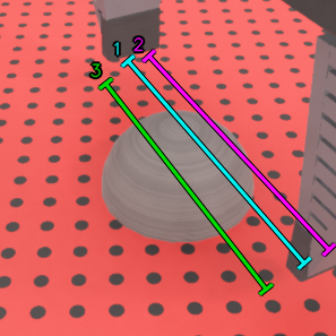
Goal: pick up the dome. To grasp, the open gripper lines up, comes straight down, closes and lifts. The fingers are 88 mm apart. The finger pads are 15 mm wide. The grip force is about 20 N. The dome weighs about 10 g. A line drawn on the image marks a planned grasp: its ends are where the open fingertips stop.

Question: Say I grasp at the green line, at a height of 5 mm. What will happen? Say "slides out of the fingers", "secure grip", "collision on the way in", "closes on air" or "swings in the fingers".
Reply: secure grip
